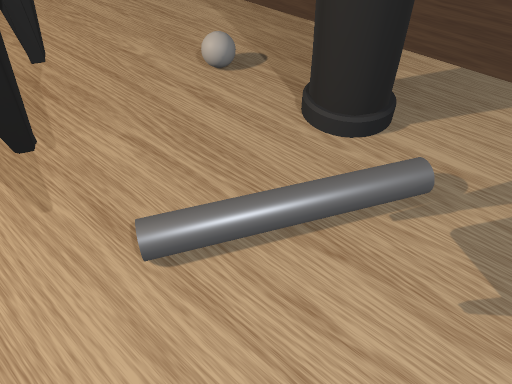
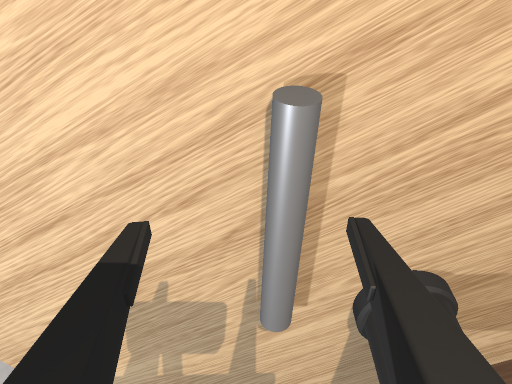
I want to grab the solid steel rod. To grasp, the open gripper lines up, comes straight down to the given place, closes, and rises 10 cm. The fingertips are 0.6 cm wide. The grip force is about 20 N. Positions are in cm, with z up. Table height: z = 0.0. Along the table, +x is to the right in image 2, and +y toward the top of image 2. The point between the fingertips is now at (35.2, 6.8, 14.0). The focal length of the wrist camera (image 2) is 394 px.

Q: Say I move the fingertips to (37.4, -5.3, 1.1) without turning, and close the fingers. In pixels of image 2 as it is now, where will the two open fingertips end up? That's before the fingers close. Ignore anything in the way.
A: (239, 228) and (317, 227)

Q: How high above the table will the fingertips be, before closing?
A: 1.1 cm

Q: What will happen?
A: It's held firmly, and lifts cleanly.

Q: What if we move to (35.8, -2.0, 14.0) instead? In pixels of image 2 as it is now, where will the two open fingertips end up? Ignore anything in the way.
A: (196, 377) and (331, 373)

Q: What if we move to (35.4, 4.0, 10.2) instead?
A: (184, 213) and (324, 211)

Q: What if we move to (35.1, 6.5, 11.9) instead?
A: (160, 191) and (330, 188)
